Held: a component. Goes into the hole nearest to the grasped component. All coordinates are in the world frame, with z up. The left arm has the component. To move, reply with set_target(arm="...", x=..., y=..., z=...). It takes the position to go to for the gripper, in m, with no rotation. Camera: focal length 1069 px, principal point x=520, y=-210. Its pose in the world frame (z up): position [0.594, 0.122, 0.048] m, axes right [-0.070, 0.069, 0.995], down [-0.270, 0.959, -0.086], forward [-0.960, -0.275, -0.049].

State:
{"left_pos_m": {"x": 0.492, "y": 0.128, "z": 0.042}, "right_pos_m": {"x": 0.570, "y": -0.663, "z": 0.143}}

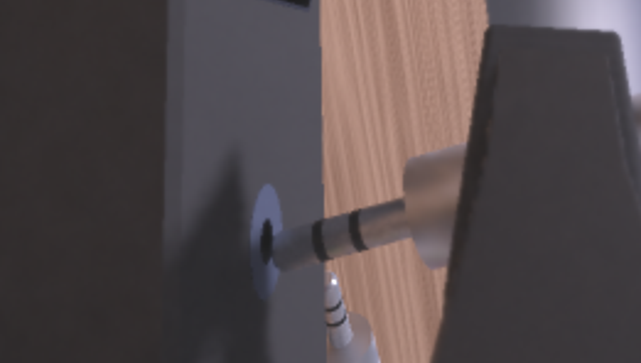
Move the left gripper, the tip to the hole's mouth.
set_target(arm="left", x=0.491, y=0.127, z=0.041)
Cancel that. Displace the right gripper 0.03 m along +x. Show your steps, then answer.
Now at {"x": 0.570, "y": -0.663, "z": 0.143}
Move by {"x": 0.030, "y": 0.000, "z": 0.000}
x: 0.570 + 0.030 = 0.600
y: -0.663 + 0.000 = -0.663
z: 0.143 + 0.000 = 0.143
Answer: set_target(arm="right", x=0.600, y=-0.663, z=0.143)
